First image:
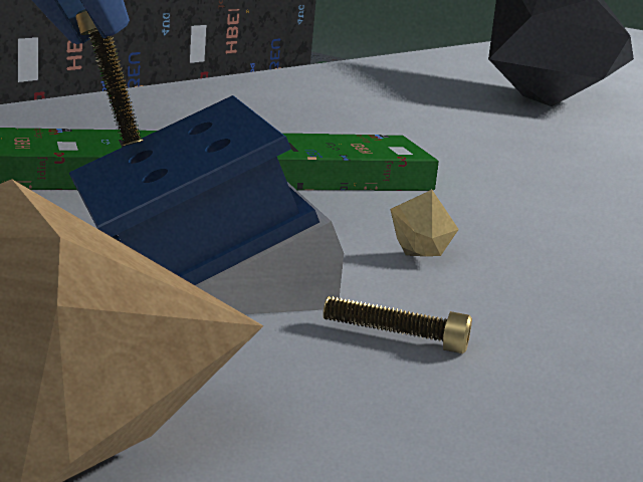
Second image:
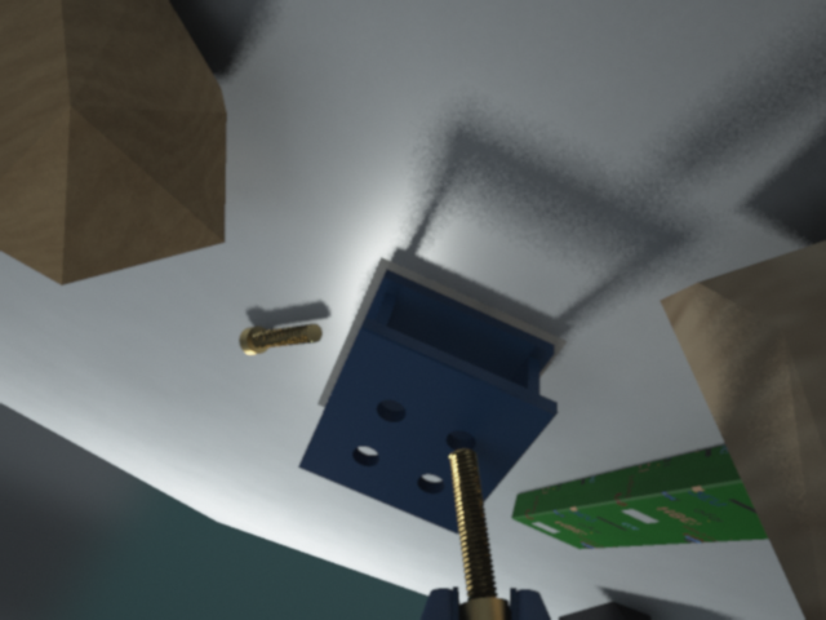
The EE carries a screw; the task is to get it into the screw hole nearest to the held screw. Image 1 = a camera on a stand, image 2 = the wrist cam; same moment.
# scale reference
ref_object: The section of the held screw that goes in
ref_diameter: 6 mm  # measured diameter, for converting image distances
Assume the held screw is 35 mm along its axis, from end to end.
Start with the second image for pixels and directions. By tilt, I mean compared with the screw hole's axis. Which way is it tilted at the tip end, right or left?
left

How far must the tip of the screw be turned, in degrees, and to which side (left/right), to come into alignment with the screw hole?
14 degrees, right

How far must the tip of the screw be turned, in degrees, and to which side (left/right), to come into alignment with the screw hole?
14 degrees, right

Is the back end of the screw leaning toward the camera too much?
No

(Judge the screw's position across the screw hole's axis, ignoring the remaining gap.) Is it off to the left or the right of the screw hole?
right

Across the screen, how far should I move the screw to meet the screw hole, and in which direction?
0.8 mm to the left
